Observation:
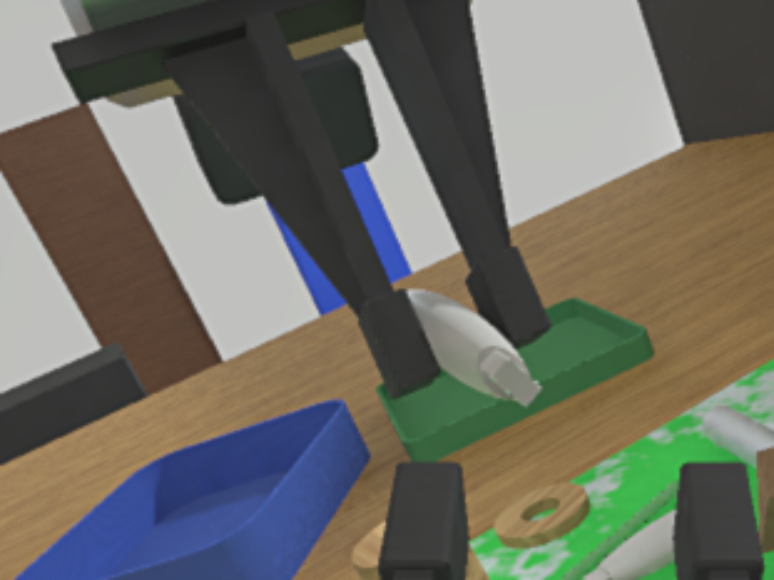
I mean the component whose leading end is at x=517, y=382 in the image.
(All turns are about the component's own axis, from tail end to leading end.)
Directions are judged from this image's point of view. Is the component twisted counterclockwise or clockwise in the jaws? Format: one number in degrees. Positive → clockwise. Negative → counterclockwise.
-28.0
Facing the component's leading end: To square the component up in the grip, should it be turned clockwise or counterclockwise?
Clockwise
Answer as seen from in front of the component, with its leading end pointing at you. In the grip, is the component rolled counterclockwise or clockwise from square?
Counterclockwise
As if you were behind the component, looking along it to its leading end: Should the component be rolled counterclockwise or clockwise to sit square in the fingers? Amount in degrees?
Counterclockwise, 28.0°
